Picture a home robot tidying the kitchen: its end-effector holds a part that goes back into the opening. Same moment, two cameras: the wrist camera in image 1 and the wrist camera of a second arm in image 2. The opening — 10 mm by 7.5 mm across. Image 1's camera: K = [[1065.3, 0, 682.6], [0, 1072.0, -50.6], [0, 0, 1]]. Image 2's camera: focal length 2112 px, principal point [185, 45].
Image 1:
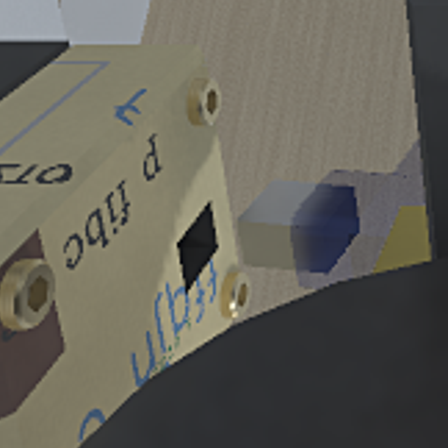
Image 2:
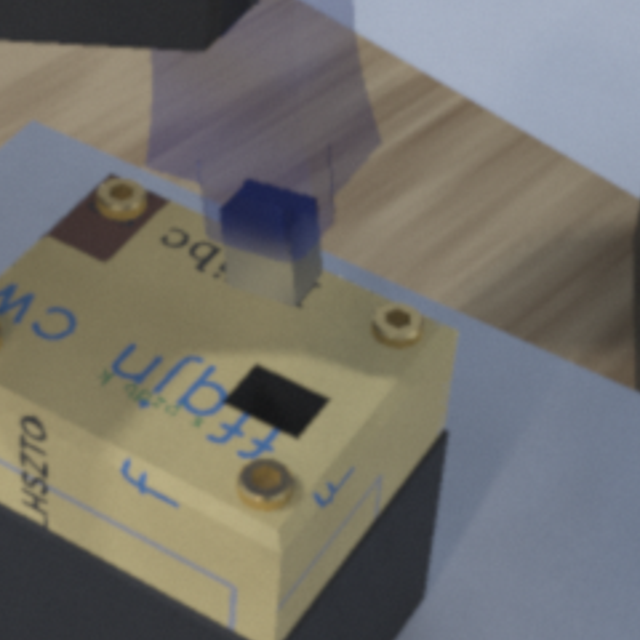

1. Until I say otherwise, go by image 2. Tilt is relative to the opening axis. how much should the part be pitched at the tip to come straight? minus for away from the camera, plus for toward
-4°

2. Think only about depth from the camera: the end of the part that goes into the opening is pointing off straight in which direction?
Toward the camera

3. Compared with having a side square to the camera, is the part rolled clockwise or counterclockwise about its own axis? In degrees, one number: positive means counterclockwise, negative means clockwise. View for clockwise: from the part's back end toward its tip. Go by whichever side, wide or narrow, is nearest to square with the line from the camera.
-33

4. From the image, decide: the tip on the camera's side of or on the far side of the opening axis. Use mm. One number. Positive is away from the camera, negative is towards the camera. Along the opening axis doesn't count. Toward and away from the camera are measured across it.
8.4

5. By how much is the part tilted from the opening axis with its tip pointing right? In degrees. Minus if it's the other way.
7

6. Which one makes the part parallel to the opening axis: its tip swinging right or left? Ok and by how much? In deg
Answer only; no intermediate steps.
left, 7°
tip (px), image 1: [257, 221]
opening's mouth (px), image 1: [198, 245]
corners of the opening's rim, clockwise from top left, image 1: [210, 199], [218, 248], [185, 295], [176, 243]
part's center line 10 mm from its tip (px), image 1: [334, 228]
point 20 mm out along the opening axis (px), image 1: [352, 245]
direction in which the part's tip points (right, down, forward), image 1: [-0.99, -0.05, 0.14]
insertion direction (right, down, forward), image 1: [-1.00, 0.00, 0.00]
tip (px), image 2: [275, 281]
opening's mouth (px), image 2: [276, 400]
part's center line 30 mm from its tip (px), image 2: [254, 58]
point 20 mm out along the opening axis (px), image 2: [286, 270]
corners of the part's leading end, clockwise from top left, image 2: [257, 256], [321, 275], [294, 307], [230, 286]
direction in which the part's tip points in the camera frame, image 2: [0.10, 0.84, 0.53]
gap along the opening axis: 10.4 mm
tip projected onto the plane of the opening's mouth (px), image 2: [270, 347]
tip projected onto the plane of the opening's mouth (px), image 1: [172, 221]

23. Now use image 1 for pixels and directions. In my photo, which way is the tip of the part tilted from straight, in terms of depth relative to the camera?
Away from the camera

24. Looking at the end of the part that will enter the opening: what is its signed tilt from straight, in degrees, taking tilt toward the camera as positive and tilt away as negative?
-7°
